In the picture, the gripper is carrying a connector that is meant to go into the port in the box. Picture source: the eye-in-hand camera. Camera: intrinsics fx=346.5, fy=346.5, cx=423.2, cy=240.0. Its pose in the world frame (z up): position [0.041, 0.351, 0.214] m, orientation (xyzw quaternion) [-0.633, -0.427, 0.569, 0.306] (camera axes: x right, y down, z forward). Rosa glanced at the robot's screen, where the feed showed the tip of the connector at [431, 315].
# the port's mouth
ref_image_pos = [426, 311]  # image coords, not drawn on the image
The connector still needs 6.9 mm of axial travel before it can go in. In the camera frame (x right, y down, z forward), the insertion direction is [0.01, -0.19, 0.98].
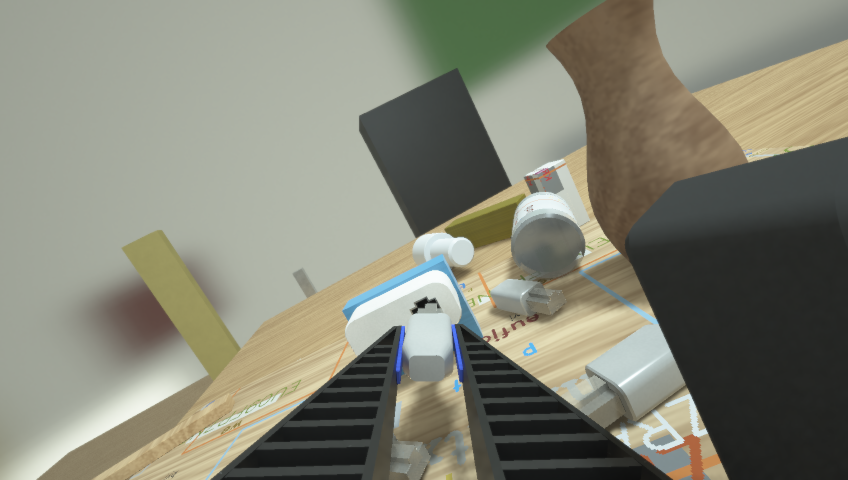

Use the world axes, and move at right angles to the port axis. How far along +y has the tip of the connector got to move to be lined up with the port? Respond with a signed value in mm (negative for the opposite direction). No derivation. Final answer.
-2.4

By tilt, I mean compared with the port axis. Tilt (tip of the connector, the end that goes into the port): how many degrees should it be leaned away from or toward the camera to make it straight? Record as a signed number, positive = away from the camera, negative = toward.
-2°

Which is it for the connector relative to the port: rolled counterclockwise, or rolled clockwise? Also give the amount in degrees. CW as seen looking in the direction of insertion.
26° clockwise

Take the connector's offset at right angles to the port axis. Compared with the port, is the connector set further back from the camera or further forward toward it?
Further forward

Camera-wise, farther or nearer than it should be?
Nearer

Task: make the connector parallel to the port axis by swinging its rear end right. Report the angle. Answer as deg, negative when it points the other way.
2

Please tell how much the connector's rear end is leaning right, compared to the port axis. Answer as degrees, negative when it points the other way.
-2

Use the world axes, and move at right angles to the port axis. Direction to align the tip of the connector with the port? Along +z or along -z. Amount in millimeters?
0.3 mm +z

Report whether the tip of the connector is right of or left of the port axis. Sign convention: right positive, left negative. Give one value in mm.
2.3

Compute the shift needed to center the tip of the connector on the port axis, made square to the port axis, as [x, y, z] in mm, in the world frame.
[0.0, -2.4, 0.3]

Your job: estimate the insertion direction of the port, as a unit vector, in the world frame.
[-1.00, 0.00, 0.00]

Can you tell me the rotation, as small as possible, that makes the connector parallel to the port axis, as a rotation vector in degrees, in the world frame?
[0, 3, 1]

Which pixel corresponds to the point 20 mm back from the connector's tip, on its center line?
[429, 333]

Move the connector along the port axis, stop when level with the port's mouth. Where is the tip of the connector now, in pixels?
[431, 309]
